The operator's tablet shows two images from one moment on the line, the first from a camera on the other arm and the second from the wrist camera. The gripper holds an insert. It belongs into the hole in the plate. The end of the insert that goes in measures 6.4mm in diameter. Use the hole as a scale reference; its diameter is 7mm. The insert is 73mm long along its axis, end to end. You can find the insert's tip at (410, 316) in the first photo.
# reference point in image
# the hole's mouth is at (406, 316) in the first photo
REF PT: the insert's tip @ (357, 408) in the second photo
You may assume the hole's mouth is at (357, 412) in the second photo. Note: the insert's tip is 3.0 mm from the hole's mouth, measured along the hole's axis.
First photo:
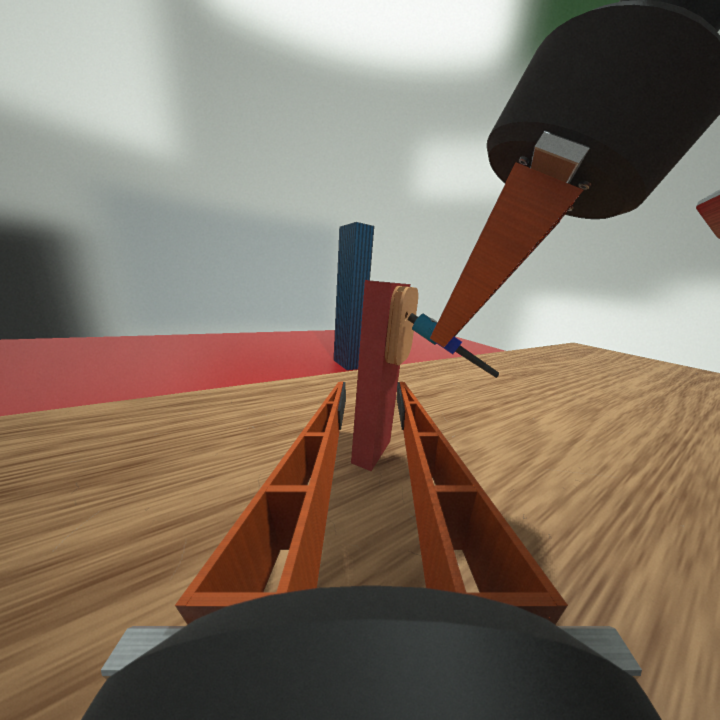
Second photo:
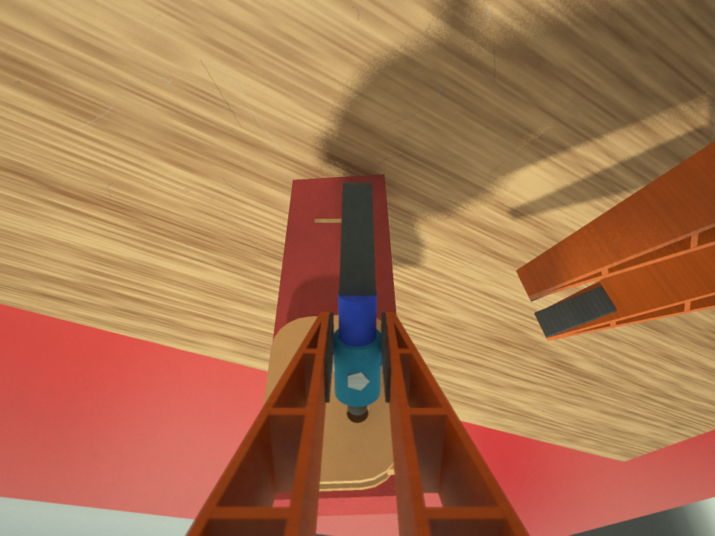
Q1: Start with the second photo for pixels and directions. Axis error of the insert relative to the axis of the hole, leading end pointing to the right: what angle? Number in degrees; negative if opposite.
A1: -7

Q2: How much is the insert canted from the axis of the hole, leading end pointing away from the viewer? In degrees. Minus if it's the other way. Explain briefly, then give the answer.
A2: If it were straight, the insert would be seen about 25° from end-on
It's seen about 49° from end-on
Its tail end leans 49 - 25 = 24° away from the viewer, so its leading end points toward the viewer
Final answer: -24

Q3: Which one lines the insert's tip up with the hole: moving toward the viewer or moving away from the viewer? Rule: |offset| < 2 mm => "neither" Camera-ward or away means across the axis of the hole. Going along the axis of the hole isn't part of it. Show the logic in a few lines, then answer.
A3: The second photo: leading end at (357, 408), hole at (357, 412)
The first photo: leading end at (410, 316), hole at (406, 316)
Let g be the gap along the axis, d the offset away from the second photo's camera, and s the offset to the right in the second photo
s ≈ 0.1 mm
In the second photo it looks 1.1 mm out along the axis: 0.41 g + 0.91 d = 1.1
In the first photo it looks 2.9 mm out along the axis: 0.96 g + 0.07 d - 0.26 s = 2.9
Solving: g = 3.1 mm, d = -0.2 mm
Final answer: neither
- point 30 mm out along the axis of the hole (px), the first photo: (446, 321)
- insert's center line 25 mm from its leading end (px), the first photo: (437, 335)
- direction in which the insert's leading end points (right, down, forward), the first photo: [-0.76, -0.59, 0.27]
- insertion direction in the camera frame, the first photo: [-0.91, -0.20, 0.37]
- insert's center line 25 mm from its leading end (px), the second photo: (357, 342)
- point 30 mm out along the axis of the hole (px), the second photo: (350, 365)
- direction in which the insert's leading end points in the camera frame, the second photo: [0.00, 0.91, 0.41]
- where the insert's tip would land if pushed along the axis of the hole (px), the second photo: (358, 412)
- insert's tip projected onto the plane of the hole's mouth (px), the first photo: (406, 315)
